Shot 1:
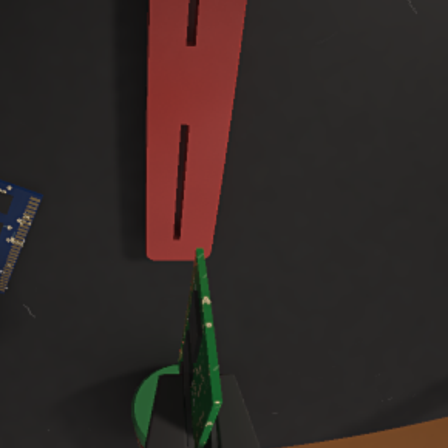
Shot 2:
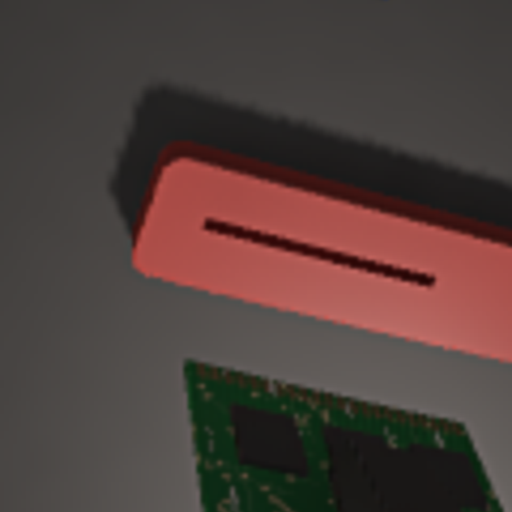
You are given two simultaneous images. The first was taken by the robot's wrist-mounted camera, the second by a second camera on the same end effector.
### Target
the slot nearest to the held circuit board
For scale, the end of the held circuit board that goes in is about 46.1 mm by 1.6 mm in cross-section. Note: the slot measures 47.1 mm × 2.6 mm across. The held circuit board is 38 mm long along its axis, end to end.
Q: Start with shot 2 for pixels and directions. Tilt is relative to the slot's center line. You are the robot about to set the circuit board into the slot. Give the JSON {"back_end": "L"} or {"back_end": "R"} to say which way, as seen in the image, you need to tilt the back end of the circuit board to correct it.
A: {"back_end": "L"}
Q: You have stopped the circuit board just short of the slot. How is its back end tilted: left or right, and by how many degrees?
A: Right, 2°
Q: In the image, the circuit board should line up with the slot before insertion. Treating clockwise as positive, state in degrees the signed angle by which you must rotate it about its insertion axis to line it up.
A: -2°
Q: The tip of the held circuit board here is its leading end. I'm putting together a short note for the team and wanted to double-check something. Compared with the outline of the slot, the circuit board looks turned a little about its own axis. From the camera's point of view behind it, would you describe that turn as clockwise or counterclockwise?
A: Clockwise
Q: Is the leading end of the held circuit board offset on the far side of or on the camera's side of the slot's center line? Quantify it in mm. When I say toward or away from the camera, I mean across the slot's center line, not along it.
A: 5 mm to the camera's side
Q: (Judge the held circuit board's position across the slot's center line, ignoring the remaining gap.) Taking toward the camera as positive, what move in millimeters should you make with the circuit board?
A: -5 mm
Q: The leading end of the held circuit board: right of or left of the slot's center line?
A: Left
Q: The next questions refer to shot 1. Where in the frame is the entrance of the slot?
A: (180, 188)
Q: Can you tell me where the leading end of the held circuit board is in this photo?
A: (188, 313)
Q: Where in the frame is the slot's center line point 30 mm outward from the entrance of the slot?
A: (188, 249)
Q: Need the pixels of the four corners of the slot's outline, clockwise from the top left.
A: (180, 124), (189, 124), (180, 240), (173, 240)
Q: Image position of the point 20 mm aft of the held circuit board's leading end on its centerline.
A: (193, 379)
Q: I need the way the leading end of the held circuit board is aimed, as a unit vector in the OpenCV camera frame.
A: [-0.03, -0.77, 0.64]
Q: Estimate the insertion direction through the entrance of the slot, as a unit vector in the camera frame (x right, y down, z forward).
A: [-0.06, -0.78, 0.62]
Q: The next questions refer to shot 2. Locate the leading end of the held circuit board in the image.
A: (329, 396)
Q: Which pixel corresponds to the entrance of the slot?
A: (323, 254)
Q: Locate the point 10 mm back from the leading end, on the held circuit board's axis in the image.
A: (342, 438)
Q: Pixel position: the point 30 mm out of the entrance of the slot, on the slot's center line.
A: (352, 347)
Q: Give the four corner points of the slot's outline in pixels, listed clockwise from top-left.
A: (206, 217), (437, 276), (431, 288), (202, 229)
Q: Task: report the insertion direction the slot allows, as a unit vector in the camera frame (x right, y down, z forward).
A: [0.03, -0.37, 0.93]
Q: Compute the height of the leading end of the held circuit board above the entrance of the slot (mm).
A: 47
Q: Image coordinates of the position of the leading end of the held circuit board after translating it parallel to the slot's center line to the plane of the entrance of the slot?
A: (288, 241)
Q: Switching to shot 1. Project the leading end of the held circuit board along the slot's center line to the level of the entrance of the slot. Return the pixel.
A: (176, 205)
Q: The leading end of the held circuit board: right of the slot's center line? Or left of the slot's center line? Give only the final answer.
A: Left
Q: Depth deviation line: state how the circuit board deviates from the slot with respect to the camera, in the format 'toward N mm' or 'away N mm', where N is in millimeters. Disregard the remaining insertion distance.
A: away 7 mm
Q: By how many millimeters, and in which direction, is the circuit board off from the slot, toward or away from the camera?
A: 7 mm away from the camera
